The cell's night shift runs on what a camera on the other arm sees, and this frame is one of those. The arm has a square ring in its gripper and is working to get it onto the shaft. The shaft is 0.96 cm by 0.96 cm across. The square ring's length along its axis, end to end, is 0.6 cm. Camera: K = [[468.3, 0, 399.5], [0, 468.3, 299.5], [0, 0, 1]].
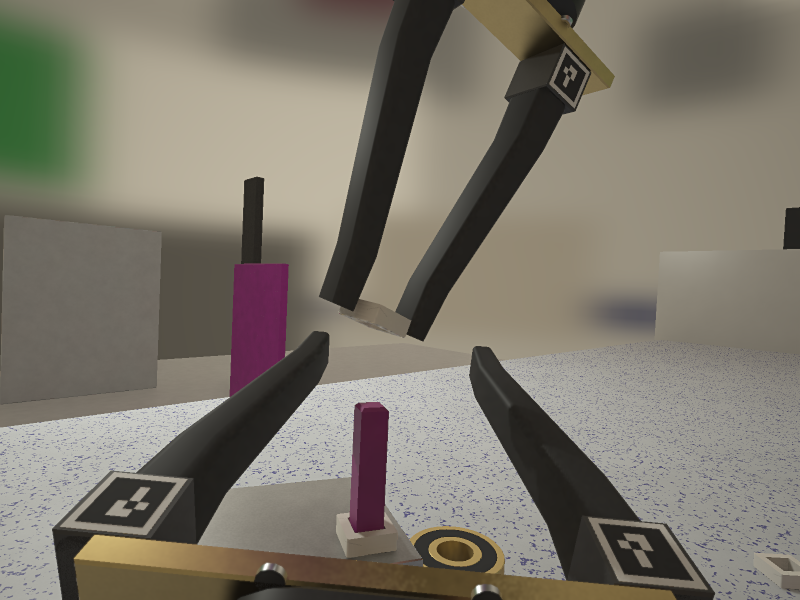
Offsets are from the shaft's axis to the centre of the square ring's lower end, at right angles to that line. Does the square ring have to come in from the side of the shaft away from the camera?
No

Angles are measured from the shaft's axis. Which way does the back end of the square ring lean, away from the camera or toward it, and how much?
Away from the camera, 9 degrees.

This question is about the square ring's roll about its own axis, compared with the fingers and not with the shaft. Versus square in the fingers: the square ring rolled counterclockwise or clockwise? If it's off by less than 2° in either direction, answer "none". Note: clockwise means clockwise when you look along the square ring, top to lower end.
Counterclockwise

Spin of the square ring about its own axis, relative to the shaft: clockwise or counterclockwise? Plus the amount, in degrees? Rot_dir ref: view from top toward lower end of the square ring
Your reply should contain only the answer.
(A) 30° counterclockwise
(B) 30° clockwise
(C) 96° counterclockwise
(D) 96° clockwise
A

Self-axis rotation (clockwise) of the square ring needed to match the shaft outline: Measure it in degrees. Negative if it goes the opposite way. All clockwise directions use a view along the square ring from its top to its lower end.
+30

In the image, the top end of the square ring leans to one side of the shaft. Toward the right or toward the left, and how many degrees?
Toward the right, 18°

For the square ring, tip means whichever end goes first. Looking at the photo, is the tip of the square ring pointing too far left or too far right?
It's pointing too far left.
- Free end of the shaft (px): (371, 404)
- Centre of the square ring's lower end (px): (371, 325)
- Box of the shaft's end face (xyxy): [358, 401, 384, 407]

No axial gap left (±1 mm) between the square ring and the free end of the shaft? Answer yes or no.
No
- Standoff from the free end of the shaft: 27 mm
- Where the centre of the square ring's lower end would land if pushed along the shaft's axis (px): (367, 407)
